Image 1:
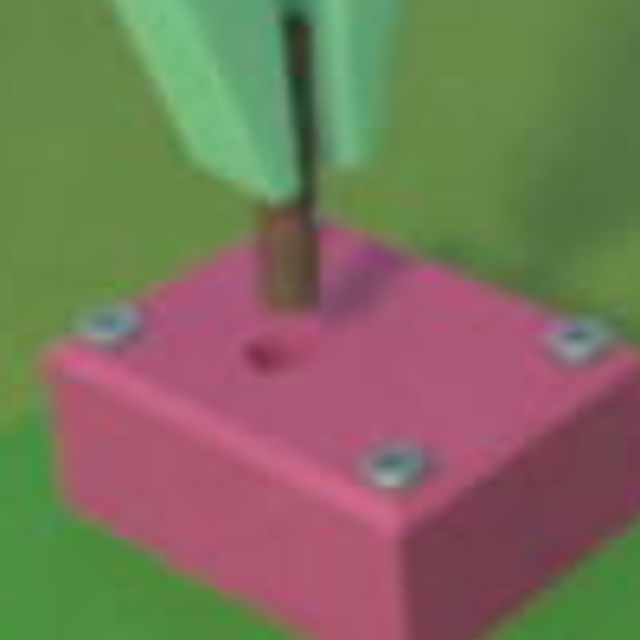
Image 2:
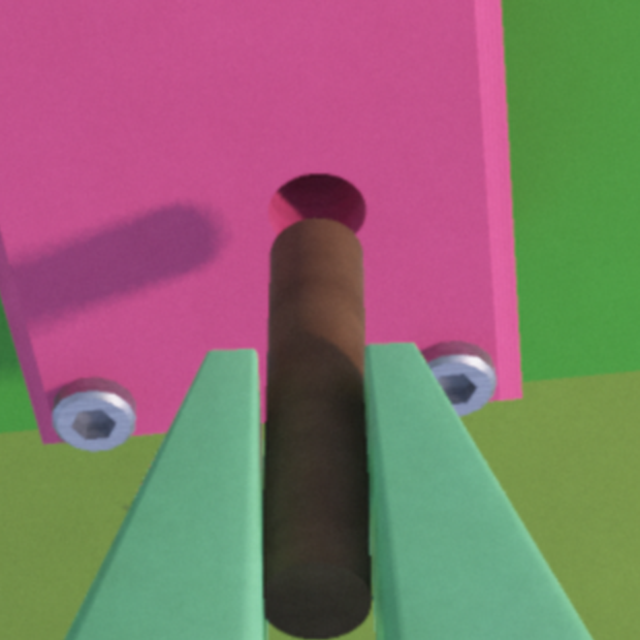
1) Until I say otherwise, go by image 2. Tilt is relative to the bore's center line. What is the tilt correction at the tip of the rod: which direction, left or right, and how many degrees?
Left, 2°

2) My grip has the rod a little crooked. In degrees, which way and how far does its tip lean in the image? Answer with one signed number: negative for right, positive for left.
-2°

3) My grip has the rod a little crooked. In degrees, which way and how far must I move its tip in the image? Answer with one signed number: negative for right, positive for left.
2°

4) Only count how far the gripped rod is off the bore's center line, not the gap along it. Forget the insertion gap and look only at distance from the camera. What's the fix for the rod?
Move it away from the camera.

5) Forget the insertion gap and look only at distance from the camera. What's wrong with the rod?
Too close to the camera.

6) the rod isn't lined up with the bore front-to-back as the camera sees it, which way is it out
forward, toward the camera

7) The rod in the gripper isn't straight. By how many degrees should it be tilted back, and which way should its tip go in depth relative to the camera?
3°, tip toward the camera

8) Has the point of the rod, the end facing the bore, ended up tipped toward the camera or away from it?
Away from it

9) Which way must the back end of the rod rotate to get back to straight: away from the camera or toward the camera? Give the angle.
Away from the camera, 3°
